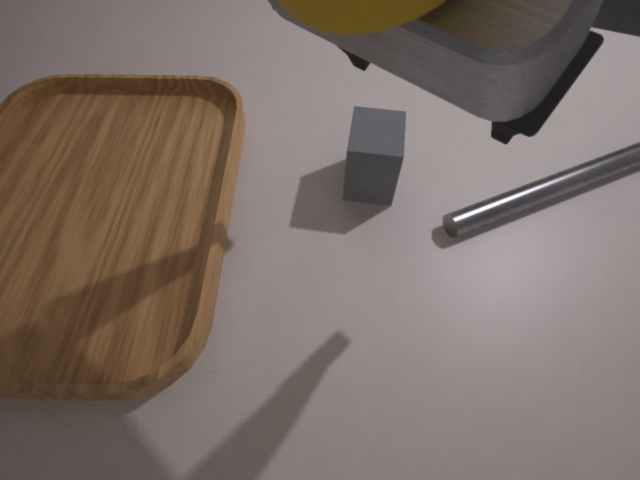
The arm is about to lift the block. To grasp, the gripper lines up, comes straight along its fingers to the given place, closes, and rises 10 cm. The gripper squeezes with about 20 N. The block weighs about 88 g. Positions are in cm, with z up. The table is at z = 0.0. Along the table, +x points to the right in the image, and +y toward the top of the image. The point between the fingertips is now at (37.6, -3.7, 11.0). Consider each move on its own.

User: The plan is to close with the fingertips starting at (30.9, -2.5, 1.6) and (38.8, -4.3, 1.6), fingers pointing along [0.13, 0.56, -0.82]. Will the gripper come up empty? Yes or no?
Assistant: Yes

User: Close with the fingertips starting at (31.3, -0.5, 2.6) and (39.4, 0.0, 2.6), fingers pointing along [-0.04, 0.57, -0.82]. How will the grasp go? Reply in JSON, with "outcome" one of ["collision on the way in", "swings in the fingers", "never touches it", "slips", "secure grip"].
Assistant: {"outcome": "secure grip"}

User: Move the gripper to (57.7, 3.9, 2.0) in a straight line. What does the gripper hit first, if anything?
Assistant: Nothing

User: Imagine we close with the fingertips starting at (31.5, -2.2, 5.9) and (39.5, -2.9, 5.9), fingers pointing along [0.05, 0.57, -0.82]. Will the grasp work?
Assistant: No

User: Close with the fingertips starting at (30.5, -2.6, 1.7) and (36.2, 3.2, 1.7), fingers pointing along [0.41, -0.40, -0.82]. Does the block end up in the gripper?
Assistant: No

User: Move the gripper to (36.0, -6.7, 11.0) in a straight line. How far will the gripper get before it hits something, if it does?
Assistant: All the way

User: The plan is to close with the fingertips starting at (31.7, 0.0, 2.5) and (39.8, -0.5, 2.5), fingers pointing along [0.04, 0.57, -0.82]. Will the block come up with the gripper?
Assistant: Yes

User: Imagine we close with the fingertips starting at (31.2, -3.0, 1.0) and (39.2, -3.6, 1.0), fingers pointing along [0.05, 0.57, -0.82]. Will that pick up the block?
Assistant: No.

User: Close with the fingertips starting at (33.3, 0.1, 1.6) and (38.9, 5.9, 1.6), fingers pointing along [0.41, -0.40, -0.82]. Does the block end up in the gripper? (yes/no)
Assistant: no

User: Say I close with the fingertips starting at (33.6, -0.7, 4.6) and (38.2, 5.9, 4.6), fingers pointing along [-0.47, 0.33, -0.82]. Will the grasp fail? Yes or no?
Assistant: Yes

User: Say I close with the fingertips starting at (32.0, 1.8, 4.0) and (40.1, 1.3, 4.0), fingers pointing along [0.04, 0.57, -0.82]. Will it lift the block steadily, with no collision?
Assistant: Yes

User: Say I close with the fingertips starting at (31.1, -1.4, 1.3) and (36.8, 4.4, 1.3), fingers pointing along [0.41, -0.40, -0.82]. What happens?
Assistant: It slips out as the fingers close.

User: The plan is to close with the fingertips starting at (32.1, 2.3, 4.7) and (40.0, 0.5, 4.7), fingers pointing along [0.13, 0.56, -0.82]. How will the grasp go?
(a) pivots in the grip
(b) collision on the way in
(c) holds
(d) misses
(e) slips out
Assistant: c

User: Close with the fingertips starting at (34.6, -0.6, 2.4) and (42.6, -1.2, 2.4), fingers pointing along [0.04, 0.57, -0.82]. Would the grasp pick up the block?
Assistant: No
